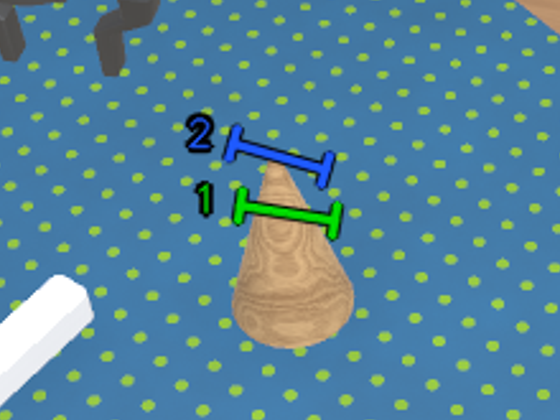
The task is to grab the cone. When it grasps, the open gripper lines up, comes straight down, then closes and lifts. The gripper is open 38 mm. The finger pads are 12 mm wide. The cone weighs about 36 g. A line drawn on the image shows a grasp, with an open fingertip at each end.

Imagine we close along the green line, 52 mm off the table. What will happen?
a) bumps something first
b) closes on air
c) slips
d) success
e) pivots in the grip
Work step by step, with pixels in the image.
Open fingertips: [240, 205] and [334, 220]
Way in: clear.
The fingers overlap it by 34 mm from their tips.
Width at the pads: 20 mm
Once gripped, the pads press on it about 15° from head-on.
Weight: about 36 g
Center of mass: [288, 264], 1 mm horizontally from the middle of where it's gripped
The pads can hold that.
Answer: d
